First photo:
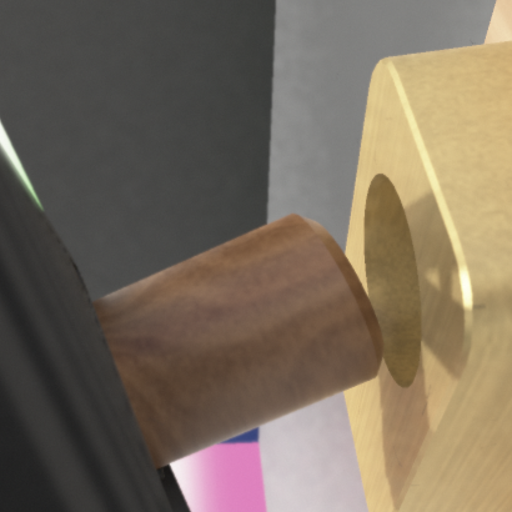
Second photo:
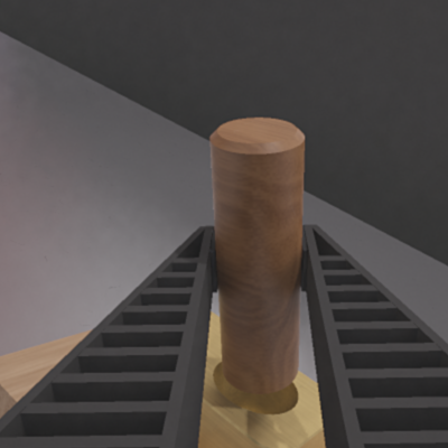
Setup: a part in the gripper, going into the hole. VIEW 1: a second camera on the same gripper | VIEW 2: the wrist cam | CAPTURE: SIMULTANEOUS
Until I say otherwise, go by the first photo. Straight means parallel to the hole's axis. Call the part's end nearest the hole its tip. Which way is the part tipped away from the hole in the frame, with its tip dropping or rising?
rising
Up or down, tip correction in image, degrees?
Down 19°
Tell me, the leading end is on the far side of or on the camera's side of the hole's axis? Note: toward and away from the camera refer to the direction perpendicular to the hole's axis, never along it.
Camera's side
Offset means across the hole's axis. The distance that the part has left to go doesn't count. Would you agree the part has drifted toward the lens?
Yes
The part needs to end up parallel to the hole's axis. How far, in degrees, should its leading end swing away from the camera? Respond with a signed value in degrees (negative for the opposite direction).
-4
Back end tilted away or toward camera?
toward
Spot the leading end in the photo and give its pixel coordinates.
[343, 288]
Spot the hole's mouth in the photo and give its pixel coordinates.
[388, 279]
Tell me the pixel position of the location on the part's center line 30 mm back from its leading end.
[144, 374]
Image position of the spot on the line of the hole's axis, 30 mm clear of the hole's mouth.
[171, 296]
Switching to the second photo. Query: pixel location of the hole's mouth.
[256, 384]
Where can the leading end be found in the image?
[260, 370]
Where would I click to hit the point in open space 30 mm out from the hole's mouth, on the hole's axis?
[282, 305]
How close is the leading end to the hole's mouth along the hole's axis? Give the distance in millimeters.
6.3 mm
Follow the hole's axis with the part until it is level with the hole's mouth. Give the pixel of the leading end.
[255, 386]
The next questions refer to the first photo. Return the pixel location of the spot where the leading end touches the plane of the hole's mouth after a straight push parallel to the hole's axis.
[391, 285]
